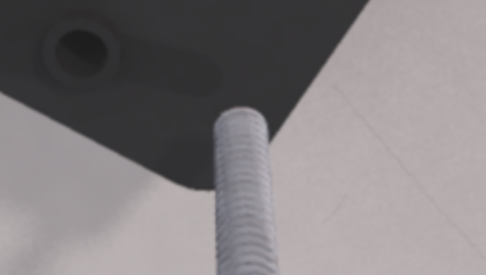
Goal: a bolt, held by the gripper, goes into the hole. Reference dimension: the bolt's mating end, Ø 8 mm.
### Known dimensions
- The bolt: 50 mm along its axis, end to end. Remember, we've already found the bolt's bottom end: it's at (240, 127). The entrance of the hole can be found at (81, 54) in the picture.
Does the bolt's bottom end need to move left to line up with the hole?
Yes
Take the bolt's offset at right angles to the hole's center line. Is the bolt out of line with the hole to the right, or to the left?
right
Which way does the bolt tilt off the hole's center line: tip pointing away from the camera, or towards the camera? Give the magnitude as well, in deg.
Towards, 5°
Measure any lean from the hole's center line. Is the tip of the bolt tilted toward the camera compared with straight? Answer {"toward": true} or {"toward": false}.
{"toward": true}
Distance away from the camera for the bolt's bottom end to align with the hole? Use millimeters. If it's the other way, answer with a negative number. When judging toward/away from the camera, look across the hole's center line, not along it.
-1.9
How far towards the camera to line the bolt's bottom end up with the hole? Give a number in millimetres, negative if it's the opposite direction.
1.9
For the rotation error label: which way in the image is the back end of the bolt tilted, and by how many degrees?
Right, 6°
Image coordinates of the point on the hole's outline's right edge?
(107, 59)
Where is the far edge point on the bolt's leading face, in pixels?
(234, 147)
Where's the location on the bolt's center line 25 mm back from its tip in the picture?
(247, 264)
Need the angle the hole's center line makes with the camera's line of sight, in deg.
32°
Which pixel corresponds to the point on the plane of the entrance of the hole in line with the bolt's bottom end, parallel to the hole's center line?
(242, 101)
